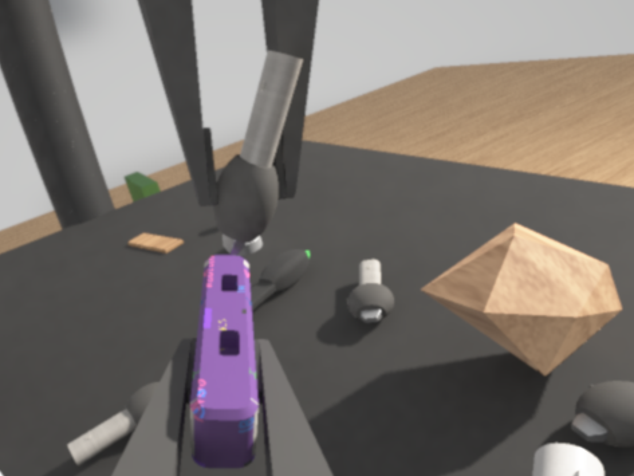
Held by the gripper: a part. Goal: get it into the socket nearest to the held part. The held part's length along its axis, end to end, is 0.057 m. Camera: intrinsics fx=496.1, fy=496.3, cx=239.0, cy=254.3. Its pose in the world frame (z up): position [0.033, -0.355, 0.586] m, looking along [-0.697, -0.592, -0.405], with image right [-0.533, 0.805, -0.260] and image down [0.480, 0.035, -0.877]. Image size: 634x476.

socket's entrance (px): x=229, y=282
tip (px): x=230, y=249
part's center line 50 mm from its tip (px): x=277, y=83
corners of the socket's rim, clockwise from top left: x=221, y=274, x=237, y=274, x=238, y=291, x=220, y=291
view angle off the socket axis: 60.4 deg
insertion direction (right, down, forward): [-0.03, 0.90, 0.44]
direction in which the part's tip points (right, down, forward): [-0.26, 0.90, 0.34]
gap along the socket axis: 11.6 mm
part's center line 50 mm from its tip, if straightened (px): x=233, y=77
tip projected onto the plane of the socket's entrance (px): x=229, y=282
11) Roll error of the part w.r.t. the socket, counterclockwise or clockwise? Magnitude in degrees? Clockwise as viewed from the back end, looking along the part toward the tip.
counterclockwise, 21.1 deg
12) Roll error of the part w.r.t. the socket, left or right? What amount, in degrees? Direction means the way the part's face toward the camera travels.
right, 21.1 deg
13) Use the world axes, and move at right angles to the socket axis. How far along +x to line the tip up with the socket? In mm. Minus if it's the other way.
0.0
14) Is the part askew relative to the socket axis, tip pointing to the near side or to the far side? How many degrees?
near side, 5.5 deg
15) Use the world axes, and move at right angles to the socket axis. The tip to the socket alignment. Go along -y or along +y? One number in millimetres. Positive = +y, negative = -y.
0.0
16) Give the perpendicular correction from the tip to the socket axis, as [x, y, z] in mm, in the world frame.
[0.0, 0.0, 0.0]
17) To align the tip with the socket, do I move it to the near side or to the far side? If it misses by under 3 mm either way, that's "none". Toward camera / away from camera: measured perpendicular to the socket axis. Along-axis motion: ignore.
none
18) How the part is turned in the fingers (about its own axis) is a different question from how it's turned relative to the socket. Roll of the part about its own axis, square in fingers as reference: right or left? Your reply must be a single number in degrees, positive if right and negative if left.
10.7
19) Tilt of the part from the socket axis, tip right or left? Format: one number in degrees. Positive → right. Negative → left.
-13.6
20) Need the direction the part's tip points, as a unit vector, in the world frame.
[0.33, -0.38, -0.86]
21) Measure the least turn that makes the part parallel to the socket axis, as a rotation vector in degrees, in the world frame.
[8, 12, -2]
